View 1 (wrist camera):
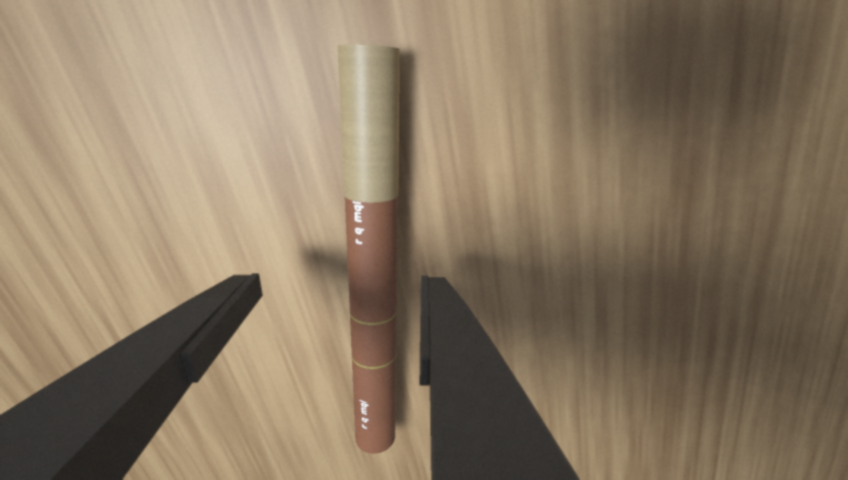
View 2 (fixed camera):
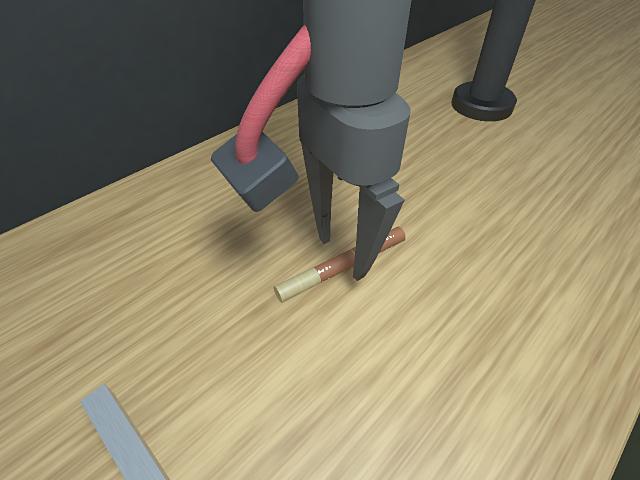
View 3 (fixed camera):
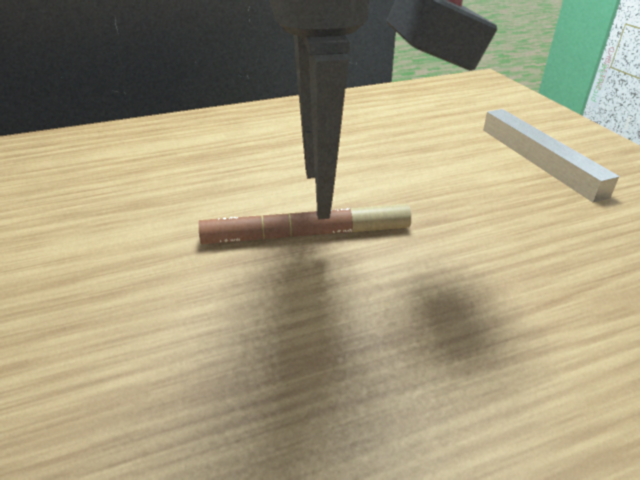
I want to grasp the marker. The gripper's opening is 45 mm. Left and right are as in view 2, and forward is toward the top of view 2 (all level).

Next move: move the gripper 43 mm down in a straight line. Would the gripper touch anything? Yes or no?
Yes
